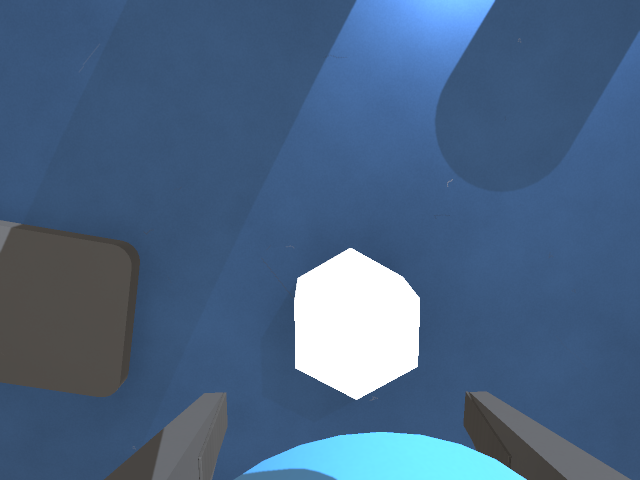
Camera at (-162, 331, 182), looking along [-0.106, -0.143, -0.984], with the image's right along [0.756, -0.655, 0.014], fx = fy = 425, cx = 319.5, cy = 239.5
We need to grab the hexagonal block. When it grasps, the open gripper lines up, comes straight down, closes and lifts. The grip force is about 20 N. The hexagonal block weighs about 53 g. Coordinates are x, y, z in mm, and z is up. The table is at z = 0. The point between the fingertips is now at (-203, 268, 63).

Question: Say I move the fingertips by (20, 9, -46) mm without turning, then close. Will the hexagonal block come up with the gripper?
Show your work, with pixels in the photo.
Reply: Open fingertips: (269, 299) and (448, 299)
Their height above the table: 17 mm
Way in: clear.
The fingers overlap it by 14 mm from their tips.
Width at the pads: 46 mm
Once gripped, the pads press on it head-on.
Weight: about 53 g
Center of mass: (353, 319), 9 mm horizontally from the middle of where it's gripped
The pads can hold that.
Answer: Yes

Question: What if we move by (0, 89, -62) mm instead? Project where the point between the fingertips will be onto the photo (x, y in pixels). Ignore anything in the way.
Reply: (198, 180)

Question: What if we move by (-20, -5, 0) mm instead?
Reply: (307, 459)

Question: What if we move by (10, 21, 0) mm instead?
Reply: (324, 339)

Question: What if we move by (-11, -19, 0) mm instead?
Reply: (358, 471)

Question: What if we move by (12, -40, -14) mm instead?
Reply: (444, 443)

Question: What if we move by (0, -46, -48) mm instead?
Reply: (406, 417)
